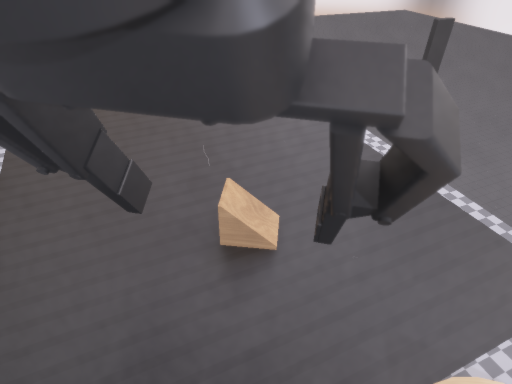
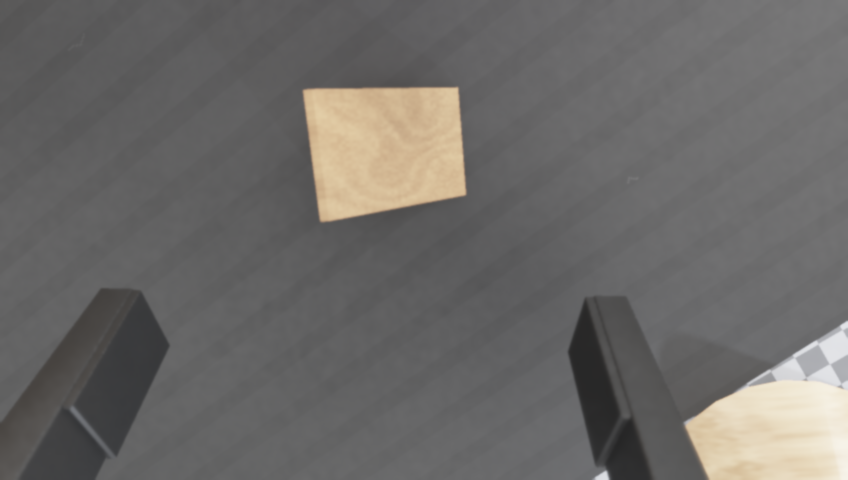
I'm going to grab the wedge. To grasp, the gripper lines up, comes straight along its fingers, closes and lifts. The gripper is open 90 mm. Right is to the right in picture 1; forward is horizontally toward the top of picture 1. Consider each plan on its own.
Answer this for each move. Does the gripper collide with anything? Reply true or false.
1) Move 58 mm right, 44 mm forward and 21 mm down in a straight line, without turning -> true
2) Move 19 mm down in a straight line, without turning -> false
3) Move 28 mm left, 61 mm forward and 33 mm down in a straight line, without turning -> true
